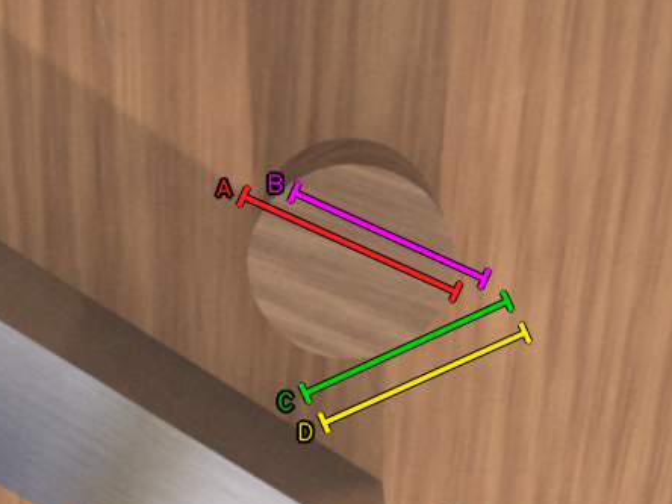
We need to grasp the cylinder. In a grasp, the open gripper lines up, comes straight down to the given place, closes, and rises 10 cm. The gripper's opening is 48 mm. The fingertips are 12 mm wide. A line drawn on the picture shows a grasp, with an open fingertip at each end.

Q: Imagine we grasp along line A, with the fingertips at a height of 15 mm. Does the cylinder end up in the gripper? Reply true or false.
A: true
